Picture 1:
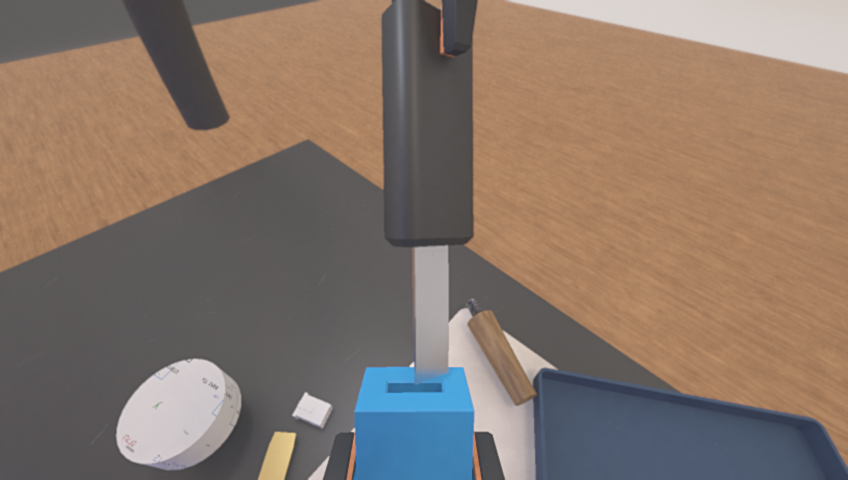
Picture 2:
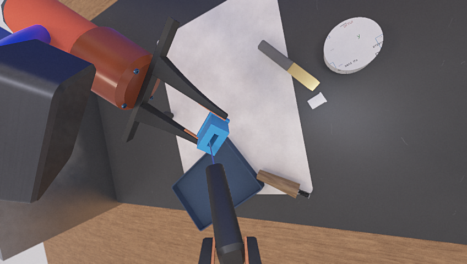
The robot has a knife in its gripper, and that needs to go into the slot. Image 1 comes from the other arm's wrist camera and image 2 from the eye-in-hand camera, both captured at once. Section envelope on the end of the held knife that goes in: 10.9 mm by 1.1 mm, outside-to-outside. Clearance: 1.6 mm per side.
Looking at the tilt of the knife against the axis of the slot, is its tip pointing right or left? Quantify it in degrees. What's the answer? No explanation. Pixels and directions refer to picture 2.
left, 8°

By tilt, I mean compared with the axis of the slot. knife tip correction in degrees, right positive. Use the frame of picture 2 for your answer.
8

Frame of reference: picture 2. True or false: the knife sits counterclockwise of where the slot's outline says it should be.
True.

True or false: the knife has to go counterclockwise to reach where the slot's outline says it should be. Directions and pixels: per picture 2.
False.

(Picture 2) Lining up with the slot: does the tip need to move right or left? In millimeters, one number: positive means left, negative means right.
-2

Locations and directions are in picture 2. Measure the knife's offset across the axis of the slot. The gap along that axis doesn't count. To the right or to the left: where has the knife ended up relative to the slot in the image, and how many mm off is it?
To the left, 2 mm

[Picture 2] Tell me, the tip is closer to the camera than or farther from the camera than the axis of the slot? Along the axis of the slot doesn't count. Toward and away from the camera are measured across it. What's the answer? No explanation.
farther

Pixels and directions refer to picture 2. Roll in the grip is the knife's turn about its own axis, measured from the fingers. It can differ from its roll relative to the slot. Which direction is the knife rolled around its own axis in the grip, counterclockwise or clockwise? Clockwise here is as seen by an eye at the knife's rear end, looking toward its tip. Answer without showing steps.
counterclockwise
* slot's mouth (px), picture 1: (414, 385)
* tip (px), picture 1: (432, 377)
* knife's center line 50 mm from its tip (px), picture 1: (430, 182)
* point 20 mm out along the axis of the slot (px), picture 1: (415, 312)
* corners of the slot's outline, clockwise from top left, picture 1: (388, 381), (441, 380), (442, 391), (386, 391)
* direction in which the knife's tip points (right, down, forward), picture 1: [0.01, 1.00, 0.03]
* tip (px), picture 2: (210, 146)
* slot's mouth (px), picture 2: (212, 141)
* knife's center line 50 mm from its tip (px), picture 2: (219, 191)
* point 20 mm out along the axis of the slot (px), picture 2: (212, 154)
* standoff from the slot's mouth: 2 mm
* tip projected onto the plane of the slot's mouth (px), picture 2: (210, 144)
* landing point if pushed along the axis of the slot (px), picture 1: (431, 386)

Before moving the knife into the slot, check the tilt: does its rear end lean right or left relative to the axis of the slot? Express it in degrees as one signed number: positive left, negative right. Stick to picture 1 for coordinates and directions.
1

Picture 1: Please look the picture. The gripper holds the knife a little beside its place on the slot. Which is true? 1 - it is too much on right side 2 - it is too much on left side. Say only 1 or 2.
1

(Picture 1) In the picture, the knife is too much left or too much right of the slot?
Too much right
